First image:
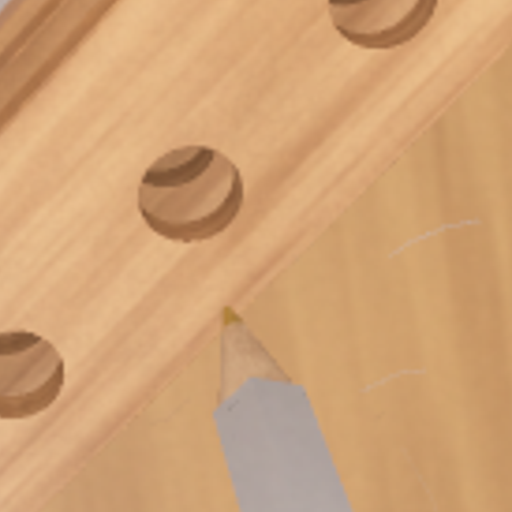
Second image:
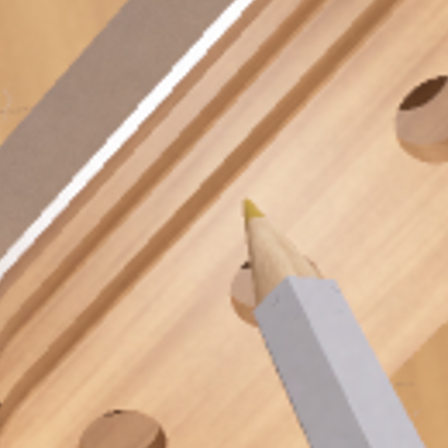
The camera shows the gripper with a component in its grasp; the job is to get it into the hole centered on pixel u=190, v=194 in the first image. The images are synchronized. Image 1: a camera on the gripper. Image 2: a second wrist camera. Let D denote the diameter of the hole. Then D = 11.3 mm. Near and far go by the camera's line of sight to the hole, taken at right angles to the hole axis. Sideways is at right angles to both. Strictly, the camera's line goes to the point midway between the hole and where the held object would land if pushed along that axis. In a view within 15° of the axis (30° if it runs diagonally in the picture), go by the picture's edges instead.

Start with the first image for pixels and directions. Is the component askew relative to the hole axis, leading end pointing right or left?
Right

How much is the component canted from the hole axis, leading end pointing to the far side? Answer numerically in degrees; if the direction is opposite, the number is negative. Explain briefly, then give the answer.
Leading end at (227, 310)
30 mm back along its center line: (274, 450)
If it were straight, that would be at (287, 456)
The difference has a component of 9.1 px to the near side
At about 9.05 px/mm, that's 9.1 / 9.05 = 1.0 mm
Its back end leans asin(1.0 / 30) = 2° that way, so its leading end points to the far side
Final answer: +2

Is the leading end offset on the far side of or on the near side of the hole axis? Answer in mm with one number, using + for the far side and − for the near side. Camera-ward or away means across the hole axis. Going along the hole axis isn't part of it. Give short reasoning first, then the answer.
The first image: leading end at (227, 310), hole at (190, 194)
The second image: leading end at (246, 202), hole at (275, 289)
Let g be the gap along the axis, d the offset away from the first image's camera, and s the offset to the right in the first image
s ≈ -1.1 mm
In the first image it looks 13.2 mm out along the axis: 0.43 g + 0.9 d + 0.01 s = 13.2
In the second image it looks -10.6 mm out along the axis: 0.54 g - 0.84 d + 0.03 s = -10.6
Solving: g = 1.9 mm, d = 13.8 mm
Final answer: +13.8
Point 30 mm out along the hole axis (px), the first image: (245, 324)
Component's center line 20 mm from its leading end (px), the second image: (289, 292)
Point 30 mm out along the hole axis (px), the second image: (335, 435)
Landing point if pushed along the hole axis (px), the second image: (243, 195)
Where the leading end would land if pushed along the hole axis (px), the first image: (224, 303)

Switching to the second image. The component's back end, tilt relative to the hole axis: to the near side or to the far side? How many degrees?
Far side, 2°

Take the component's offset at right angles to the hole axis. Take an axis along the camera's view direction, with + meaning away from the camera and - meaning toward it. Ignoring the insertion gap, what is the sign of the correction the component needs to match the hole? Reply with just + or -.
+

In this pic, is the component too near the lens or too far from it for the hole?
Too near
